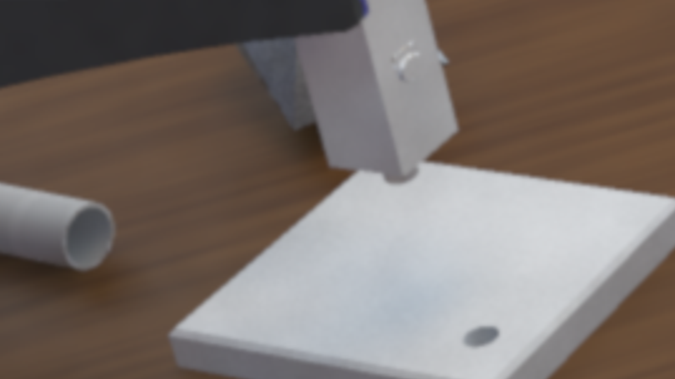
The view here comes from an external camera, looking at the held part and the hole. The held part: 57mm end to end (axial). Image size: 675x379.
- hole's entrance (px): (481, 336)
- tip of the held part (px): (401, 175)
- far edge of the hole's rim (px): (478, 327)
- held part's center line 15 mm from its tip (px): (377, 87)
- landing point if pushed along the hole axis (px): (435, 304)
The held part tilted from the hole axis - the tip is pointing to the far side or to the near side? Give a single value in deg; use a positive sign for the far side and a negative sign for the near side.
0
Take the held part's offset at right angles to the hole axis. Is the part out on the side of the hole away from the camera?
Yes
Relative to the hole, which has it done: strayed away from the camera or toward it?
away
